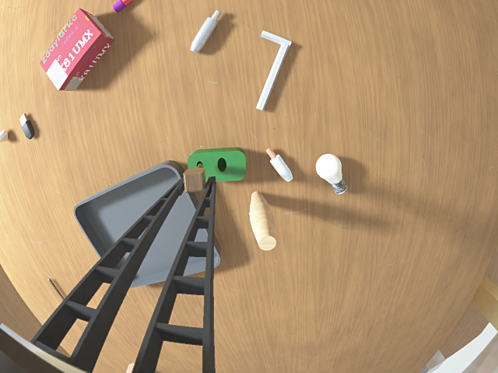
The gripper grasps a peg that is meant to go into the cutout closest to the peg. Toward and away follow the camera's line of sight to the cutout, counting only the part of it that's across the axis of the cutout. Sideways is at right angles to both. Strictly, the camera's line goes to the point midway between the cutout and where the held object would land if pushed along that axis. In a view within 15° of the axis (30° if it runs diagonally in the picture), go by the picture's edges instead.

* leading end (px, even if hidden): x=200, y=168
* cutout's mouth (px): x=199, y=166
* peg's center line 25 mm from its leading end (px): x=199, y=171
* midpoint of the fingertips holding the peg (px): x=198, y=179
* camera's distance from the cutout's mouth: 20.5 cm
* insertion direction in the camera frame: [-0.05, -0.33, 0.94]

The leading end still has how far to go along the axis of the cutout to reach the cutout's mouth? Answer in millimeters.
Hard to tell at this size: about 0 to 20 mm. A closer look would settle it.
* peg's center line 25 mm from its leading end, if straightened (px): x=195, y=176
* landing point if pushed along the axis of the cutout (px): x=202, y=165

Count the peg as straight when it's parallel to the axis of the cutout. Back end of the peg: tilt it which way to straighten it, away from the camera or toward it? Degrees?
Away from the camera, 10°

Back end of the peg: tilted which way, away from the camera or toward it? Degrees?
Toward the camera, 10°
